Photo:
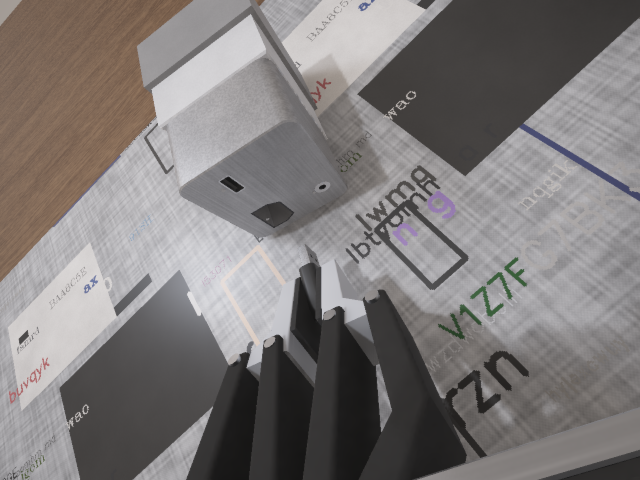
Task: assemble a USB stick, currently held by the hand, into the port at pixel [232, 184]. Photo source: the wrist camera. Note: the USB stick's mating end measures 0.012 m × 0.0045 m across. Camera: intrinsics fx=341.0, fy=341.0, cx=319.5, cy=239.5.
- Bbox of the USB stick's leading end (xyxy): [296, 243, 316, 257]
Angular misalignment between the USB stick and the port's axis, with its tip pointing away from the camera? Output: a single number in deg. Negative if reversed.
9
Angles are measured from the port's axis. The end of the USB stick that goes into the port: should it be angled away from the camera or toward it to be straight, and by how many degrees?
Toward the camera, 9°
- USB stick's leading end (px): (306, 250)
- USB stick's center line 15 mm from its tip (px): (314, 277)
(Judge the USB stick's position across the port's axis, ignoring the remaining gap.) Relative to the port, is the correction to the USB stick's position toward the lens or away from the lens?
Toward the lens
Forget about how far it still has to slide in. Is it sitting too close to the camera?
No
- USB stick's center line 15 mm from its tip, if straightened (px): (316, 278)
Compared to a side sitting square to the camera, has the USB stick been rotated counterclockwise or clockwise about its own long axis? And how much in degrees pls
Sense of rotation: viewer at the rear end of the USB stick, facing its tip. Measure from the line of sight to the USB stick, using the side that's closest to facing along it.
Counterclockwise, 19°
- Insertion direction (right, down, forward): [-0.33, -0.84, 0.43]
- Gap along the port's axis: 35.1 mm
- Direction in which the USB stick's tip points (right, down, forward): [-0.26, -0.78, 0.57]
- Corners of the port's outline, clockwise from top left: (219, 181), (228, 176), (244, 187), (236, 192)
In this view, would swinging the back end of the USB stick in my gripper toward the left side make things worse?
Yes
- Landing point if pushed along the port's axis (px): (285, 193)
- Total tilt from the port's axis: 10°
